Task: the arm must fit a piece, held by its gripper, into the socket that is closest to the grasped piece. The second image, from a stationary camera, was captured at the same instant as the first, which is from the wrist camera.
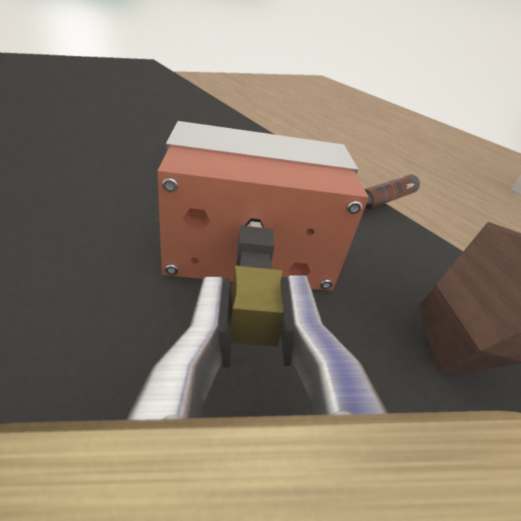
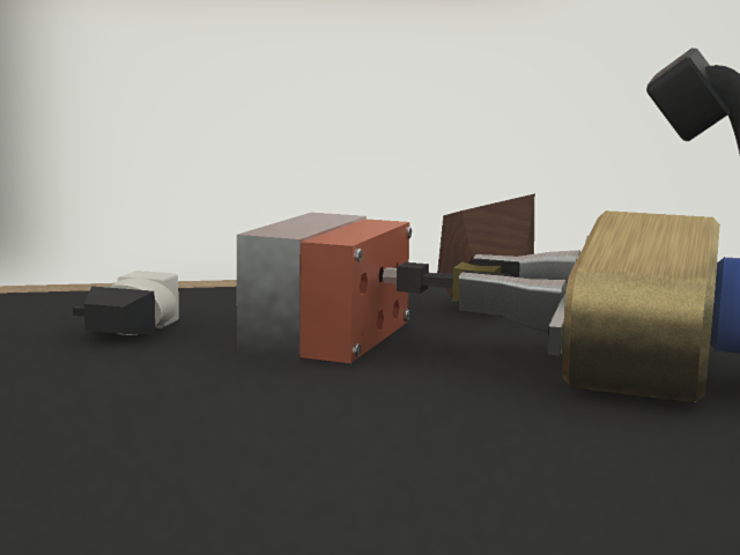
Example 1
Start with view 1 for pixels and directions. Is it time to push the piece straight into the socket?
Yes. It's lined up and straight, so push it straight in.
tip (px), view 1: [254, 228]
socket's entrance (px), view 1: [254, 225]
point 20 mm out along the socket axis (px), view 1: [254, 250]
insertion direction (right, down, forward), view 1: [-0.02, -0.63, 0.78]
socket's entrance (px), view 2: [381, 274]
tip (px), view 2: [385, 275]
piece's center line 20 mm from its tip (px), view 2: [421, 278]
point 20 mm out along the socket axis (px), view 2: [416, 277]
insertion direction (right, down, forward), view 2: [-0.94, -0.09, 0.33]
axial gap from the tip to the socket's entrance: 2.3 mm
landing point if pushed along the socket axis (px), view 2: [381, 274]
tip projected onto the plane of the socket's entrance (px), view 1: [254, 225]
